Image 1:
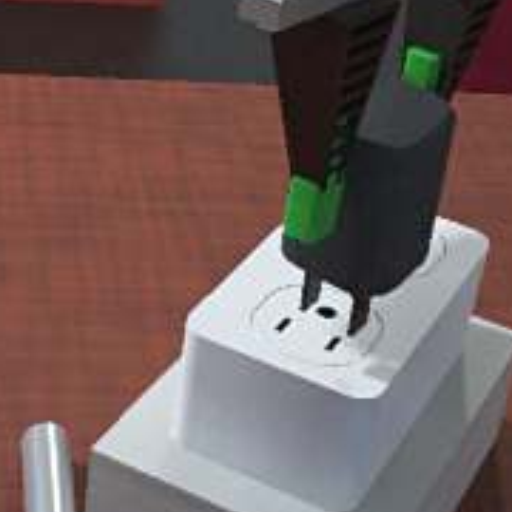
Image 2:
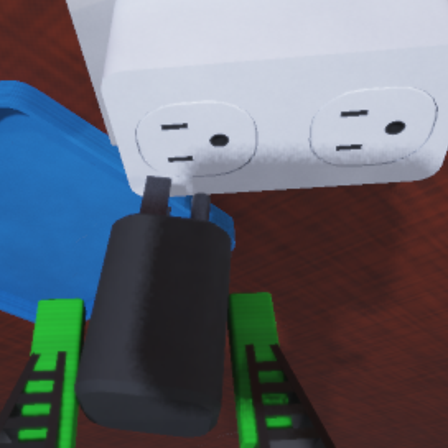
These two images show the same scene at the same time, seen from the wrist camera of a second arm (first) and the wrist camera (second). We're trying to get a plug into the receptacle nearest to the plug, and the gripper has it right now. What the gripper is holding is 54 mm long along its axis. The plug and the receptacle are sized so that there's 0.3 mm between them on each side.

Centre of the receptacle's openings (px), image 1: (316, 323)
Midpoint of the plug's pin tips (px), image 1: (344, 307)
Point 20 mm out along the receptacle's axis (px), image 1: (330, 252)
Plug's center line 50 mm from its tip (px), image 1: (376, 121)
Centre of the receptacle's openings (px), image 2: (196, 142)
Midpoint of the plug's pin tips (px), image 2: (179, 194)
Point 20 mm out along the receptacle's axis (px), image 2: (197, 204)
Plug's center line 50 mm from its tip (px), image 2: (149, 396)
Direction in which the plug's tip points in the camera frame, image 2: [0.10, -0.74, 0.66]
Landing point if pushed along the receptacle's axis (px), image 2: (179, 162)
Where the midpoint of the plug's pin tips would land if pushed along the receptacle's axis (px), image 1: (336, 346)
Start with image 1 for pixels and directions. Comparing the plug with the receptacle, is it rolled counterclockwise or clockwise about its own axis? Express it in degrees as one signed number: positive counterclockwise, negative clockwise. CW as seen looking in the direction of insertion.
-8
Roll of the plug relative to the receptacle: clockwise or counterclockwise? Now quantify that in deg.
Clockwise, 8°
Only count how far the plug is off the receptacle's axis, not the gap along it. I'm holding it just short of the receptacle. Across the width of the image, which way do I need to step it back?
To the left.
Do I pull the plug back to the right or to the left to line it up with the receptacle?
left
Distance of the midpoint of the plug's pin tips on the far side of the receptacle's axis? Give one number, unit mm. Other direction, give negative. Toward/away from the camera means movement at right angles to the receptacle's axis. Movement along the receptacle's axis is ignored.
-7
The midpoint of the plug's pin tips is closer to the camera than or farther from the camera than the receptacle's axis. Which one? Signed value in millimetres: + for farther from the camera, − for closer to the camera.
-7
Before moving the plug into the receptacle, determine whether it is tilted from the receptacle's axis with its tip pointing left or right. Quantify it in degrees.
Right, 1°
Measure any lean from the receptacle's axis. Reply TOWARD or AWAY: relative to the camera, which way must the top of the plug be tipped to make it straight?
AWAY
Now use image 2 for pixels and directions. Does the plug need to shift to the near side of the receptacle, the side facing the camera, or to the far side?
near
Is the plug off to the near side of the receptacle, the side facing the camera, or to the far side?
far
